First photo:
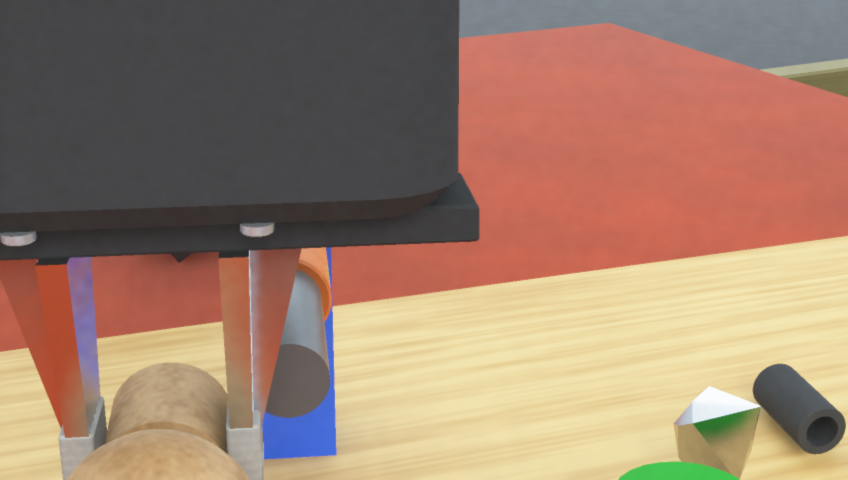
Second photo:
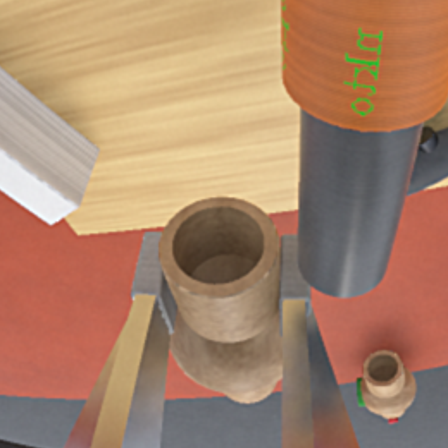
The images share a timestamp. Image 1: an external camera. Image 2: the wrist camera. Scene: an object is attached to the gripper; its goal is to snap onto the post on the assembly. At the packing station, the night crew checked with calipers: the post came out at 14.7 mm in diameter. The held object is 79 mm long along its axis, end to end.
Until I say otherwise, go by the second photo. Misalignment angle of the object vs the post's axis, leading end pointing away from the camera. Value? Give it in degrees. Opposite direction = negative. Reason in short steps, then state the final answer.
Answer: Leading end at x=218, y=243
50 mm back along its center line: x=241, y=348
If it were straight, that would be at x=240, y=357
The difference has a component of 8.9 px further from the camera
At about 3.57 px/mm, that's 8.9 / 3.57 = 2.5 mm
Its rear end leans asin(2.5 / 50) = 3° that way, so its leading end points nearer to the camera
So: -3

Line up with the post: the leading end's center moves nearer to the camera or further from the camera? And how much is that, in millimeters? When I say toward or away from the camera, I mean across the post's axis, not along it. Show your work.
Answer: The second photo: leading end at x=218, y=243, post at x=342, y=258
The first photo: leading end at x=172, y=413, post at x=288, y=381
Let g be the gap along the axis, d the offset away from the second photo's camera, and s the offset to the right in the second photo
s ≈ -20.5 mm
In the second photo it looks 0.7 mm out along the axis: 0.56 g - 0.81 d - 0.18 s = 0.7
In the first photo it looks 4.6 mm out along the axis: 0.45 g + 0.89 d + 0.03 s = 4.6
Solving: g = 1.8 mm, d = 4.9 mm
So: Nearer, 4.9 mm
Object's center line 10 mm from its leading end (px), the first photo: x=168, y=444
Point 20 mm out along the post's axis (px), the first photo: x=291, y=437
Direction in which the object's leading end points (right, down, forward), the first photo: [-0.12, -0.40, 0.91]
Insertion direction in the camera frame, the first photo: [-0.12, -0.35, 0.93]
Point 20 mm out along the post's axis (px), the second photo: x=334, y=315
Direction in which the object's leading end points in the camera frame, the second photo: [0.00, -0.72, -0.69]
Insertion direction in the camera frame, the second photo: [0.00, -0.76, -0.66]
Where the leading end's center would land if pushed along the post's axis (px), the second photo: x=216, y=237
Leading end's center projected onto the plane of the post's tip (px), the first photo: x=172, y=408
